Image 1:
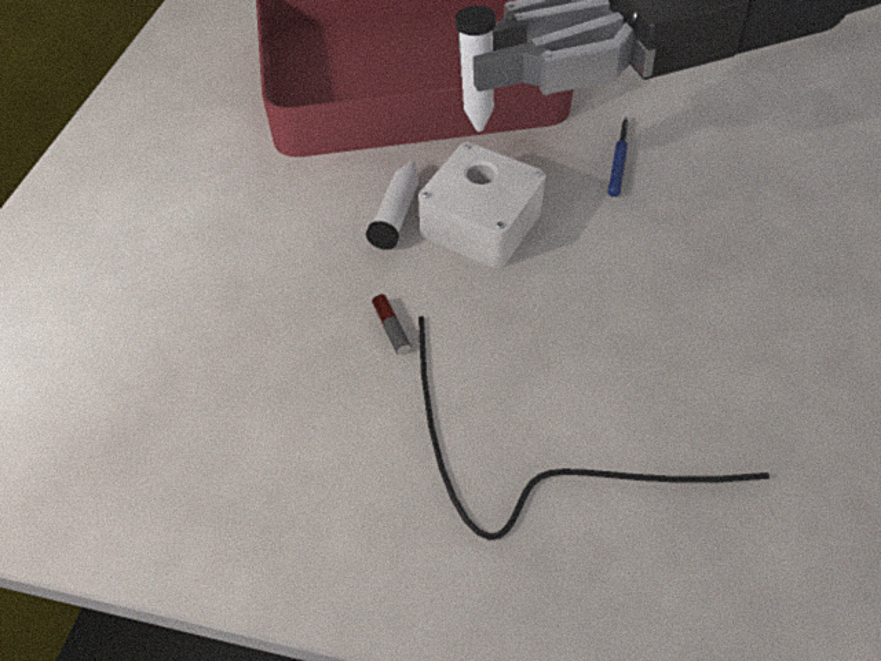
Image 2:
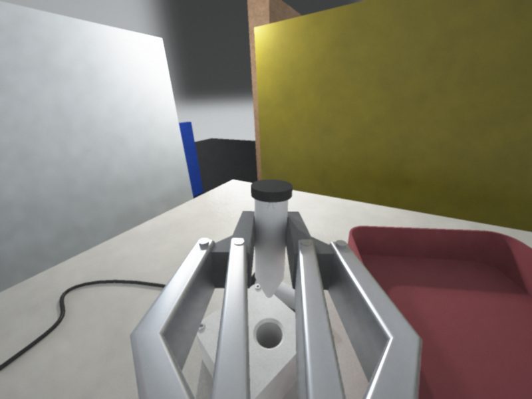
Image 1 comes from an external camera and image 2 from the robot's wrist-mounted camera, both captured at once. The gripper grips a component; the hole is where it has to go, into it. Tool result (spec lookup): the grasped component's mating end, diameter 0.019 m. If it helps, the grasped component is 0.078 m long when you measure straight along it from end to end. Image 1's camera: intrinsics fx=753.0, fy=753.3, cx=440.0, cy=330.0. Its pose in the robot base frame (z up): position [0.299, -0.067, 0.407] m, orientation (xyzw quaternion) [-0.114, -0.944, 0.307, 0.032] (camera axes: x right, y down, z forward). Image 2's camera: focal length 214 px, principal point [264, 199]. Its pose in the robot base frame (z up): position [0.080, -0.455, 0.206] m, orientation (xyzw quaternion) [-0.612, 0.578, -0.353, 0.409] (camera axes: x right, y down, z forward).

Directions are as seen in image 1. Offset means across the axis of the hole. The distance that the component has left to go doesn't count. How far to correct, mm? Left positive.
-2 mm
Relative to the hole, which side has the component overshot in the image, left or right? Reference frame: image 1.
Left
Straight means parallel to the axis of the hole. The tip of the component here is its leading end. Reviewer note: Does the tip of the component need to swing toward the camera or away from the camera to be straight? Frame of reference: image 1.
The tip needs to swing 1.6° away from the camera.
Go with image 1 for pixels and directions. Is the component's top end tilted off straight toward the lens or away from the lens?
Away from the lens, 1.6 degrees.
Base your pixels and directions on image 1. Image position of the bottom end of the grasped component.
[479, 129]
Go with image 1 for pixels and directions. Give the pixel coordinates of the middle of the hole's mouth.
[480, 172]
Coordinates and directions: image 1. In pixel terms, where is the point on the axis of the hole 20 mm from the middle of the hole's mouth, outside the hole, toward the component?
[482, 149]
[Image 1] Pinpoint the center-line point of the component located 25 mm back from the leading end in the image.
[478, 96]
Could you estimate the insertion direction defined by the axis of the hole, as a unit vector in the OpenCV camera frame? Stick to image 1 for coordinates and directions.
[0.01, 0.59, 0.81]
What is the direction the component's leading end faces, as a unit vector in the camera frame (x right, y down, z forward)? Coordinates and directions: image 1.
[0.07, 0.61, 0.79]
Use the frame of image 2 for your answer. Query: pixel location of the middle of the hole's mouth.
[269, 332]
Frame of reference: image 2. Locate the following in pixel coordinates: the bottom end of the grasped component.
[269, 295]
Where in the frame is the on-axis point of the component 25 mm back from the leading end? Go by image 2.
[269, 265]
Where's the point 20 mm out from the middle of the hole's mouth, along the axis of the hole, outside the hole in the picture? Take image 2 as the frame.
[268, 314]
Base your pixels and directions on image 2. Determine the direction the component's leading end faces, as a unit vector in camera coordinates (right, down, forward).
[-0.01, 0.93, 0.37]
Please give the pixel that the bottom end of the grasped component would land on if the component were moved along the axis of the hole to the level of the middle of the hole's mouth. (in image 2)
[270, 330]
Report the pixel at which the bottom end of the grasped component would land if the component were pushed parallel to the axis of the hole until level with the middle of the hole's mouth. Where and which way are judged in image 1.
[477, 171]
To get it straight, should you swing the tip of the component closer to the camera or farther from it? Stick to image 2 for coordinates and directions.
farther
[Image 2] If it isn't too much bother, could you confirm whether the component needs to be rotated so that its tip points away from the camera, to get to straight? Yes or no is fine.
Yes
